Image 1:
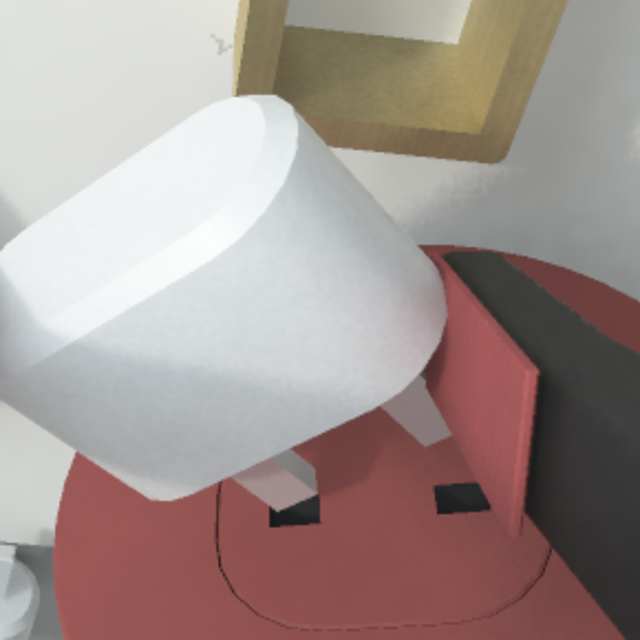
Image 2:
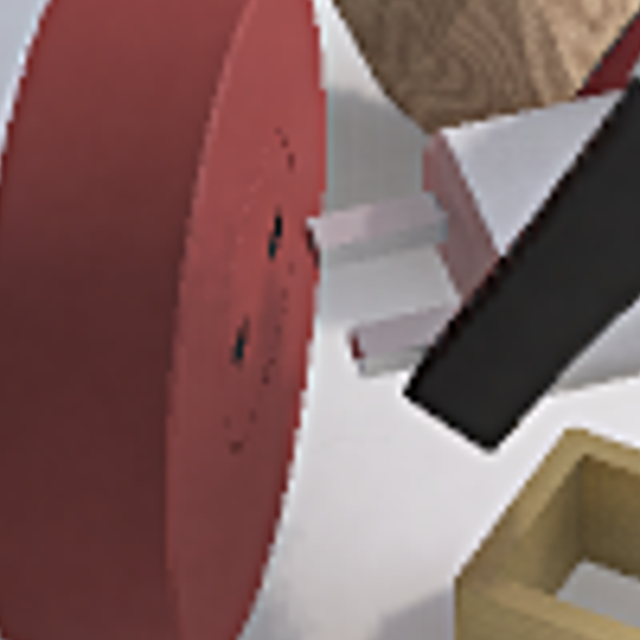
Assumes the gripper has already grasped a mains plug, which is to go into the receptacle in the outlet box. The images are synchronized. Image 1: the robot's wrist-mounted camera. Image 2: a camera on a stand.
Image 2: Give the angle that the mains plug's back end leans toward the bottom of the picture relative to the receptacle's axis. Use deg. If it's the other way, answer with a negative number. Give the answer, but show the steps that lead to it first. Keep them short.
Tip at (332, 299)
20 mm back along its center line: (474, 266)
If it were straight, that would be at (478, 315)
The difference has a component of 48.7 px toward the top of the picture
At about 7.43 px/mm, that's 48.7 / 7.43 = 6.6 mm
Its back end leans asin(6.6 / 20) = 19° that way, so its tip points toward the bottom of the picture
So: -19

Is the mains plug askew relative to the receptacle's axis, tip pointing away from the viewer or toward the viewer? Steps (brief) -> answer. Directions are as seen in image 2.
If it were straight, the mains plug would be seen about 80° from end-on
It's seen about 100° from end-on
Its back end leans 100 - 80 = 20° away from the viewer, so its tip points toward the viewer
So: Toward

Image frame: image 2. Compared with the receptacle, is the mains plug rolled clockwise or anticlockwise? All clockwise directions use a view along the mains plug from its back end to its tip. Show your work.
Across its tip, its midline runs from (303, 230) to (361, 369)
Matched to the receptacle, that would run from (304, 233) to (361, 366)
So it's rolled about 3° anticlockwise
So: Anticlockwise
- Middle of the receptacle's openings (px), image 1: (377, 504)
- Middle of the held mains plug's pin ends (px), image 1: (370, 459)
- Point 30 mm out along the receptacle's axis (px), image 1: (354, 356)
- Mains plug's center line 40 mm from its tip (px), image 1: (163, 284)
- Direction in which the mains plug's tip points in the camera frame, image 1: [0.63, 0.54, 0.55]
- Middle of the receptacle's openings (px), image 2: (258, 290)
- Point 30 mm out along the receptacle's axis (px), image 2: (477, 315)
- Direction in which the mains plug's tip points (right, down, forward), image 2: [-0.96, 0.22, -0.20]
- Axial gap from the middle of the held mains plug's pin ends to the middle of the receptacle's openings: 10.2 mm
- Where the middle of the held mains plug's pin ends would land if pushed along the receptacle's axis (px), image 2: (258, 290)
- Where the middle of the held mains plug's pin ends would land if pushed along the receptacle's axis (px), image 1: (377, 504)
